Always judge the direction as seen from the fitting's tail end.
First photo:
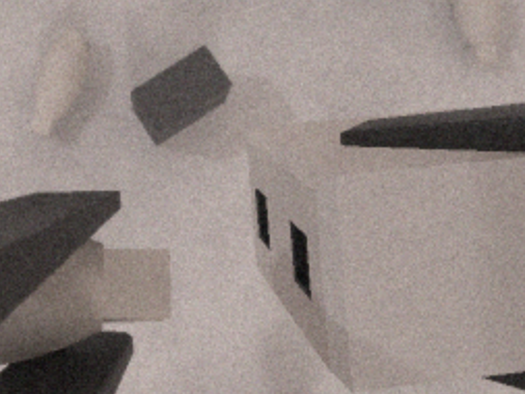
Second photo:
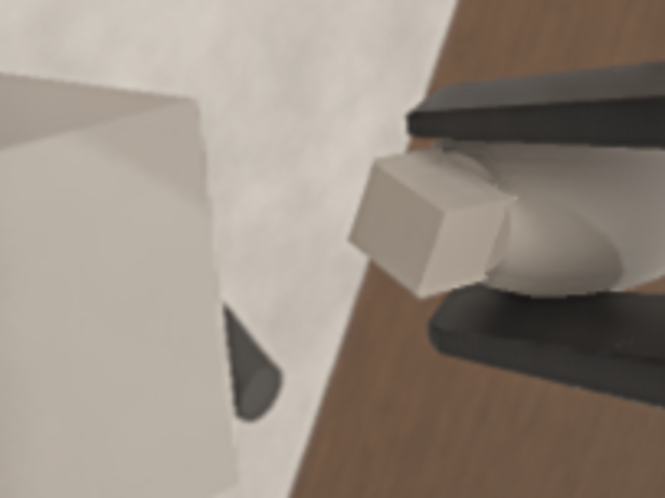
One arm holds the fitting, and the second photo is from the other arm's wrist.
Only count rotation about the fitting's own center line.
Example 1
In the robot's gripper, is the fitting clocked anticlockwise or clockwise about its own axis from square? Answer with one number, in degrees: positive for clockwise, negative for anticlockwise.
-23.5
